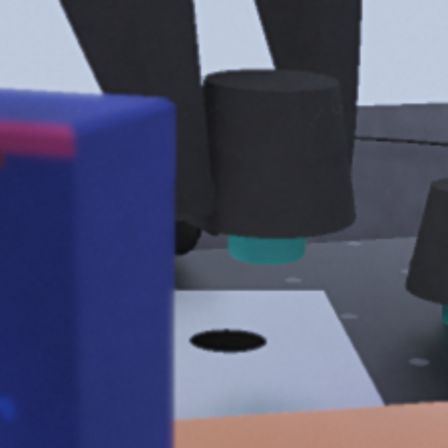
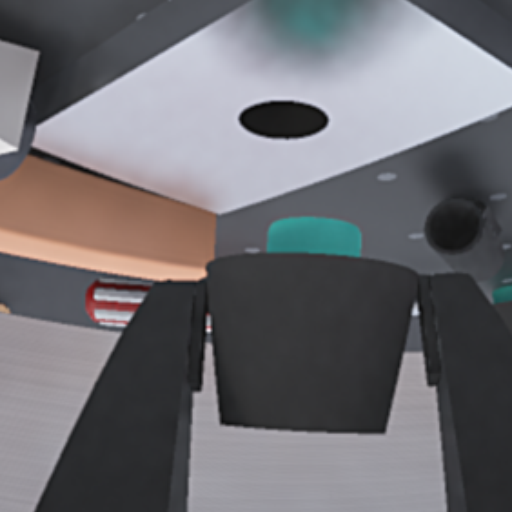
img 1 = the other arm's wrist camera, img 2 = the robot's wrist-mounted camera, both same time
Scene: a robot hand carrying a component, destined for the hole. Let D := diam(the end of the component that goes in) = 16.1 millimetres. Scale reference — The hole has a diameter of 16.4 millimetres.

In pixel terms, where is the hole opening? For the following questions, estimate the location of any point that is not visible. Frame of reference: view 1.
(228, 340)
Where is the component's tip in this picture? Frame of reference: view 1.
(266, 253)
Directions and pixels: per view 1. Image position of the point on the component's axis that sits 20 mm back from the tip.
(269, 157)
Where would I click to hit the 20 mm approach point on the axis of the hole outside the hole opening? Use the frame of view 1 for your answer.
(229, 247)
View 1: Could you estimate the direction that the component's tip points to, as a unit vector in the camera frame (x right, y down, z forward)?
[-0.04, 0.93, 0.36]
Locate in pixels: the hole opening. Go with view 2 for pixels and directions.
(283, 121)
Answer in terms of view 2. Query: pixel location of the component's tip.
(314, 229)
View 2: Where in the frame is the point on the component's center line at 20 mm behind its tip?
(308, 341)
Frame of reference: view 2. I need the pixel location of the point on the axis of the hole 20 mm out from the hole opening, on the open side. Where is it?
(281, 226)
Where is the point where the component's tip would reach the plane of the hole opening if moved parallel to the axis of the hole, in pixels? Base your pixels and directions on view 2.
(314, 133)
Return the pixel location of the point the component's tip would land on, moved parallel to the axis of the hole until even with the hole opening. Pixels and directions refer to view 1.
(264, 339)
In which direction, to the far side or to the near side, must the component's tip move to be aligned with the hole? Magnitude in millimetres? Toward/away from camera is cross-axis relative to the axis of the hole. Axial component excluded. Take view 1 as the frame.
1.0 mm to the near side
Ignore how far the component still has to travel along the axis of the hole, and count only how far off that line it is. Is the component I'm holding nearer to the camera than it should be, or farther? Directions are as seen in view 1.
It's farther than it should be.
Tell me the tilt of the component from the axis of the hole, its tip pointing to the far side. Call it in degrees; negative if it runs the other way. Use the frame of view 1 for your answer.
+4
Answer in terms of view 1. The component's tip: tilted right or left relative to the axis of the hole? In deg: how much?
0°
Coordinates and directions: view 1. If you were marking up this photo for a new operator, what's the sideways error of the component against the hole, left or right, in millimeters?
Right, 7.5 mm
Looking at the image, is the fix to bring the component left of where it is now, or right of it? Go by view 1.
The fix is to bring it left.
